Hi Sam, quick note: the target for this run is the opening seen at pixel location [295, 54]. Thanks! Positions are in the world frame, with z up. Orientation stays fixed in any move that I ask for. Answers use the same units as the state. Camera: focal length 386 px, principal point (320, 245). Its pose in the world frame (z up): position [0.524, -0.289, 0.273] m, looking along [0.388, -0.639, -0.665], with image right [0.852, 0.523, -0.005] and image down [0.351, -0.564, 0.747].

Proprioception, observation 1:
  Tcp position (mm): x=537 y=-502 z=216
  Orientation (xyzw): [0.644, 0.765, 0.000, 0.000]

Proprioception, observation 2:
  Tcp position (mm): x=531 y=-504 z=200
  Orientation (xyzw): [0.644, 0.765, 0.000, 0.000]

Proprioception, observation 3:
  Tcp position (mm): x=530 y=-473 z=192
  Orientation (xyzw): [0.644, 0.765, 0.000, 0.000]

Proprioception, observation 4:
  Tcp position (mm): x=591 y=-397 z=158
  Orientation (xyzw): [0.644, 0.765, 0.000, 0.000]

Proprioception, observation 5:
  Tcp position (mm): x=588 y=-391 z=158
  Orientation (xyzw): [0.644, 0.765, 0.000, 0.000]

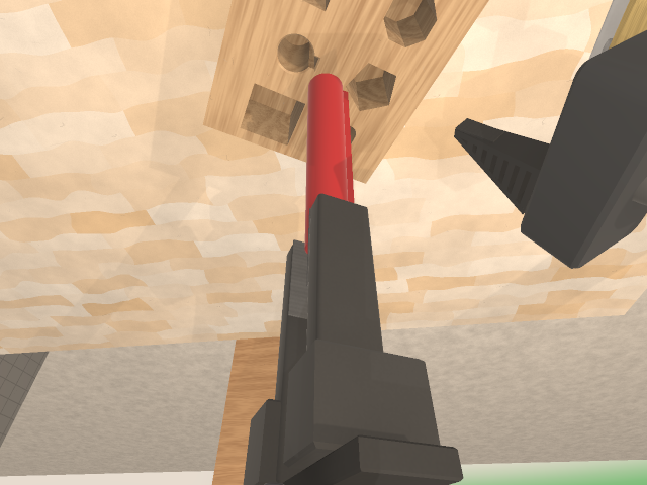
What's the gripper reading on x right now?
588
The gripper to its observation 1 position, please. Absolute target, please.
x=537 y=-502 z=216
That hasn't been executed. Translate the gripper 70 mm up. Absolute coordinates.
x=588 y=-391 z=228
